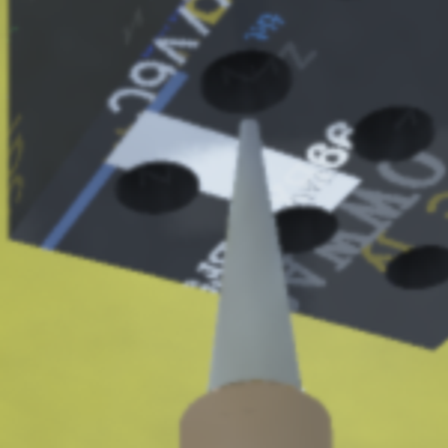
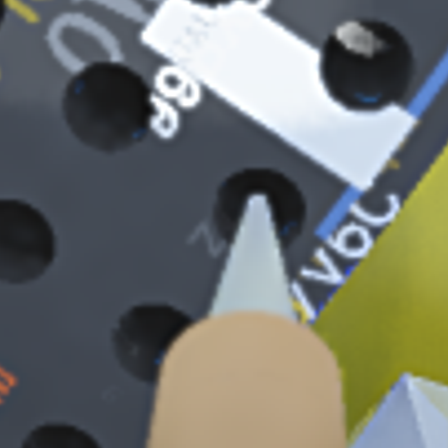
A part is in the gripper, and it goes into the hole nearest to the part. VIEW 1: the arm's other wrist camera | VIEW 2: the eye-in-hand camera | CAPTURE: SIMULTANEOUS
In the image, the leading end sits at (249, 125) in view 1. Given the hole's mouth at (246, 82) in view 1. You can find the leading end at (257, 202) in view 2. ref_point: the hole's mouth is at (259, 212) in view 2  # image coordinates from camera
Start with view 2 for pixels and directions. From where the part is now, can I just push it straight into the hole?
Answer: No. Tilt the part's rear end 6° to the left and 4° toward the viewer, pivoting on its leading end. Shift the part 2.2 mm away from the viewer. Then push it straight in.
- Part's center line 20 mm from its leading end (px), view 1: (252, 273)
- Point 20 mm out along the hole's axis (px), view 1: (268, 237)
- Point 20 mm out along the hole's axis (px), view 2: (236, 275)
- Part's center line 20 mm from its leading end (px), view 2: (254, 288)
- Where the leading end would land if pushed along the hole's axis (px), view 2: (261, 192)
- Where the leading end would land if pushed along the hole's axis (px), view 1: (245, 97)
